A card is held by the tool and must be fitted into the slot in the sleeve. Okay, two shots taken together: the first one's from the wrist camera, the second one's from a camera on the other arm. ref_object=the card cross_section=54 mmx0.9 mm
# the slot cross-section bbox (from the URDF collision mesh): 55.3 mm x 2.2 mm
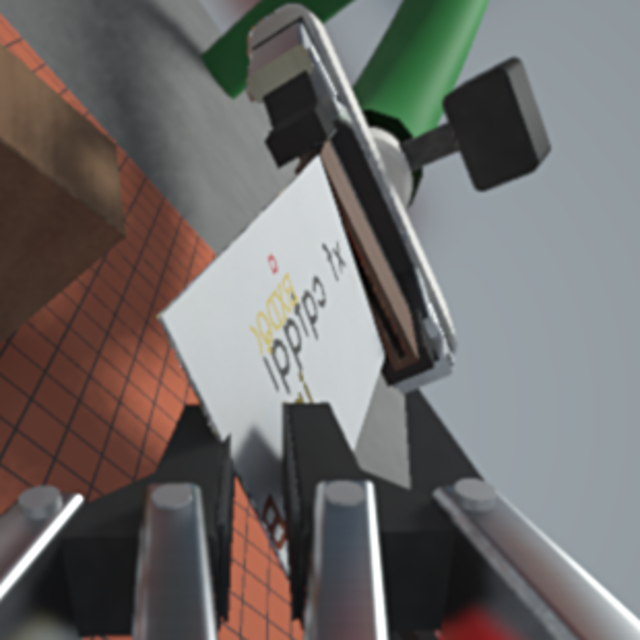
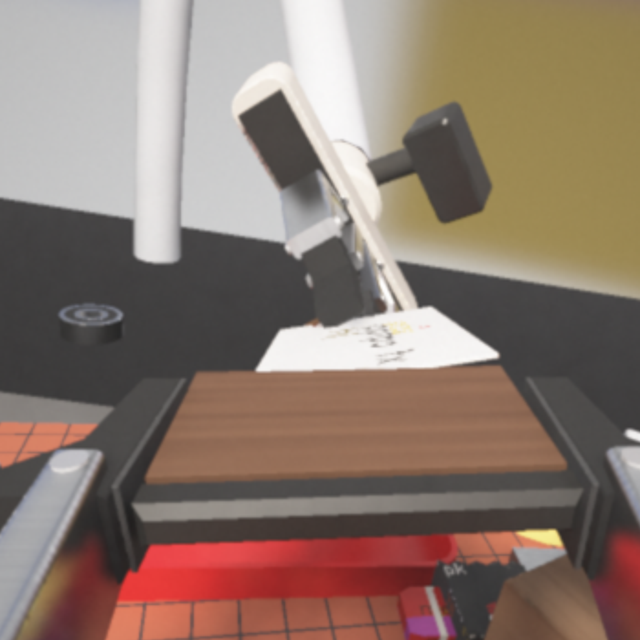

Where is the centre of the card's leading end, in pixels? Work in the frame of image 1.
(352, 263)

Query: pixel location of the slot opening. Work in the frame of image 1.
(360, 272)

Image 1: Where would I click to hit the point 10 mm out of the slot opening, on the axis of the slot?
(360, 284)

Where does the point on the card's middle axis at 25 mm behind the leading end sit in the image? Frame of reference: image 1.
(330, 304)

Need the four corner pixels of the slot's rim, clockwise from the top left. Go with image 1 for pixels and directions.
(308, 176), (316, 172), (406, 356), (399, 359)

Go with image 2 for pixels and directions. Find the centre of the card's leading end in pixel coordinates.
(370, 375)

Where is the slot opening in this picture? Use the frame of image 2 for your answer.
(351, 385)

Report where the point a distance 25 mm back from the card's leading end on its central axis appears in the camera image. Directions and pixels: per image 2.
(364, 352)

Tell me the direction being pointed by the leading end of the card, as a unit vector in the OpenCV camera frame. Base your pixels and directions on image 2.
[0.05, 0.24, -0.97]

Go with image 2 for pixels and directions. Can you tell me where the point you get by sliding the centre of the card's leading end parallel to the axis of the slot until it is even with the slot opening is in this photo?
(372, 385)

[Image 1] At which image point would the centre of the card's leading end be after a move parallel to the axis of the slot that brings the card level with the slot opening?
(352, 257)

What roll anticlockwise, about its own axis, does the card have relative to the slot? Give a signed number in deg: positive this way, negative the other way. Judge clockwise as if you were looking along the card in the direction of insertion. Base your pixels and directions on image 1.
-8

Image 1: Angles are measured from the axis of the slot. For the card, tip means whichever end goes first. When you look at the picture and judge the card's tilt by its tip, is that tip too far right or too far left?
The tip is too far right.

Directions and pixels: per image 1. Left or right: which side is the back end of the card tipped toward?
Left

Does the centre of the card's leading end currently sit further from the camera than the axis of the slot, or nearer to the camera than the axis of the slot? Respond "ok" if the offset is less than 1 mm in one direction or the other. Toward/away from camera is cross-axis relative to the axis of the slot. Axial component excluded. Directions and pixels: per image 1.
Nearer

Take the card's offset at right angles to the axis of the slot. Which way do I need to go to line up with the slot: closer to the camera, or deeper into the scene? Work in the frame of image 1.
Deeper into the scene.

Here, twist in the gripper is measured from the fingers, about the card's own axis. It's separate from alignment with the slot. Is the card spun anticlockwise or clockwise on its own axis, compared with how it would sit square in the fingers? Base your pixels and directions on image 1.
Anticlockwise

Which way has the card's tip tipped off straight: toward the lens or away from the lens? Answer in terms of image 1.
Toward the lens, by 5°.

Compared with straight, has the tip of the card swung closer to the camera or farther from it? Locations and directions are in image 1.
closer

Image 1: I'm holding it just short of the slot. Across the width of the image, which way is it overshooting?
To the left.

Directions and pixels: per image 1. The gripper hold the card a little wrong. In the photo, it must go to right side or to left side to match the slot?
Right side

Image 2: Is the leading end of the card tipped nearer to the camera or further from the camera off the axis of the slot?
Nearer

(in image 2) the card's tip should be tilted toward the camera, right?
no

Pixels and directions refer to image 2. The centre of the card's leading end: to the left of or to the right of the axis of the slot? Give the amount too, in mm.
Right, 4.3 mm
